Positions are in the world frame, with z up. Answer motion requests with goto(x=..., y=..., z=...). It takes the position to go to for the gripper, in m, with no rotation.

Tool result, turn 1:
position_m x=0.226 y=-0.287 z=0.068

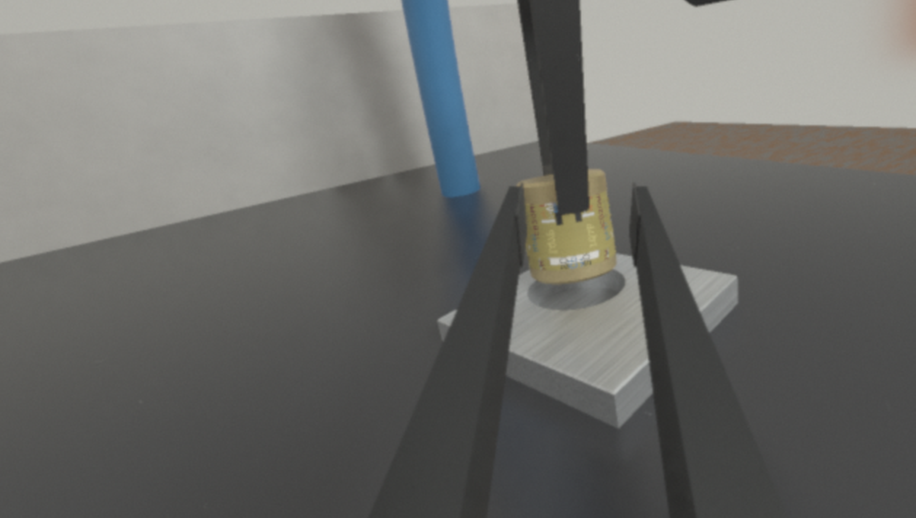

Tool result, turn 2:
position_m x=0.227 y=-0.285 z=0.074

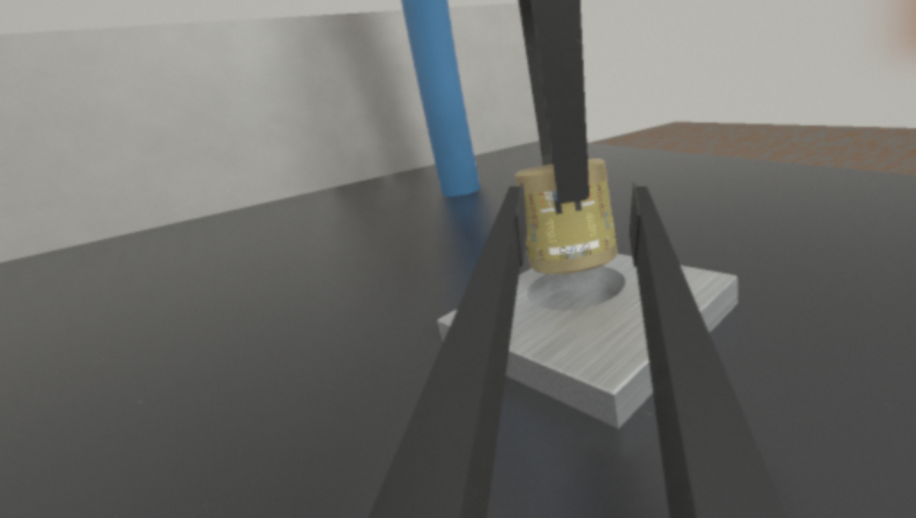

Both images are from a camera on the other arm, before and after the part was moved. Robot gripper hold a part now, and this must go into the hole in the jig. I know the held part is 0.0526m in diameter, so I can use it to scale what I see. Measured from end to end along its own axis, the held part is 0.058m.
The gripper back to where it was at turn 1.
goto(x=0.226, y=-0.287, z=0.068)
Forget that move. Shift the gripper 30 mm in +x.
goto(x=0.257, y=-0.285, z=0.074)
